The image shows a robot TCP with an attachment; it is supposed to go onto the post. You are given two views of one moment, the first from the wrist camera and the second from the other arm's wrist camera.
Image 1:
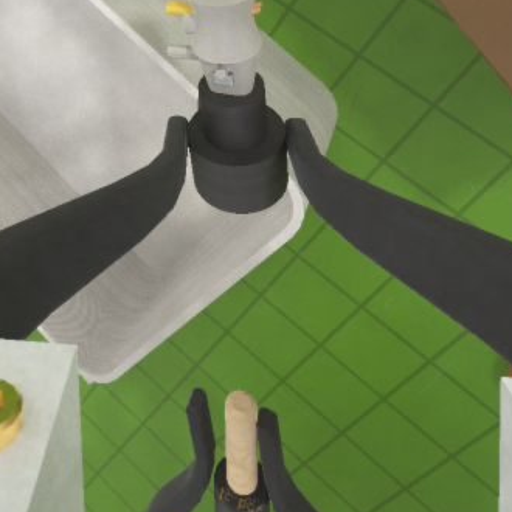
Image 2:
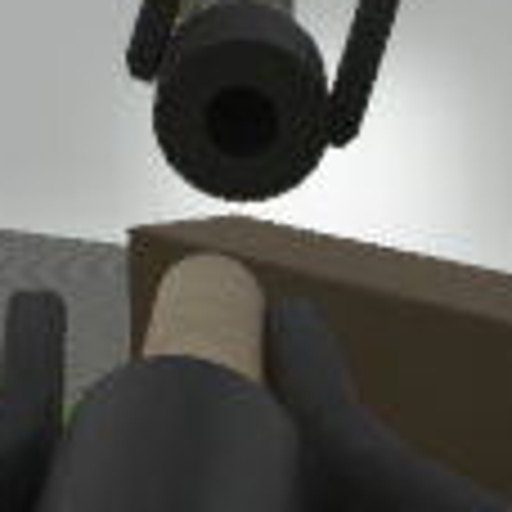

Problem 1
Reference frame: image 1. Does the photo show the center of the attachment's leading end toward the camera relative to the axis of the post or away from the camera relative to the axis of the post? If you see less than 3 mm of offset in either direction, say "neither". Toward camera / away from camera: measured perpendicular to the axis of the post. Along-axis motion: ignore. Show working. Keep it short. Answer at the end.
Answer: Image 1: leading end at (240, 176), post at (241, 402)
Image 2: leading end at (241, 121), post at (212, 299)
Let g be the gap along the axis, d the offset away from image 1's camera, and s the offset to the right in image 1
s ≈ 0.1 mm
In image 1 it looks 36.5 mm out along the axis: 0.56 g + 0.83 d = 36.5
In image 2 it looks 18.3 mm out along the axis: 0.33 g - 0.94 d - 0.09 s = 18.3
Solving: g = 61.9 mm, d = 2.2 mm
=> neither
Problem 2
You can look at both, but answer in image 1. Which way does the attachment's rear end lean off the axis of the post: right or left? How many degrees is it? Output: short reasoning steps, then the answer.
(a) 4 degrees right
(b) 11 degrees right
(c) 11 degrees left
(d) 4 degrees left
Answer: Leading end at (240, 176)
30 mm back along its center line: (227, 53)
If it were straight, that would be at (239, 42)
The difference has a component of 11.5 px left
At about 5.64 px/mm, that's 11.5 / 5.64 = 2.0 mm
Its rear end leans asin(2.0 / 30) = 4° that way, so its leading end points right
=> d
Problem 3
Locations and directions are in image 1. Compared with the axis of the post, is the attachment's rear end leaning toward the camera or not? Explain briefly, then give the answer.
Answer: Leading end at (240, 176)
30 mm back along its center line: (227, 53)
If it were straight, that would be at (239, 42)
The difference has a component of 9.7 px toward the camera
At about 2.65 px/mm, that's 9.7 / 2.65 = 3.7 mm
Its rear end leans asin(3.7 / 30) = 7° that way, so its leading end points away from the camera
=> yes
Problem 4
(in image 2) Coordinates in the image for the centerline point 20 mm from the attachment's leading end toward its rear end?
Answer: (242, 57)
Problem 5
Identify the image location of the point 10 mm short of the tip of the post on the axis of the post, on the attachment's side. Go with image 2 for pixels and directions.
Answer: (219, 254)
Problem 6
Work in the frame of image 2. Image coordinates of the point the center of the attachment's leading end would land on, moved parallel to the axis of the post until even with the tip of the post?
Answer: (205, 330)
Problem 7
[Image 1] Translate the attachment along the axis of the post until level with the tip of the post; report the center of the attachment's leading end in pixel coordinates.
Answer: (241, 392)
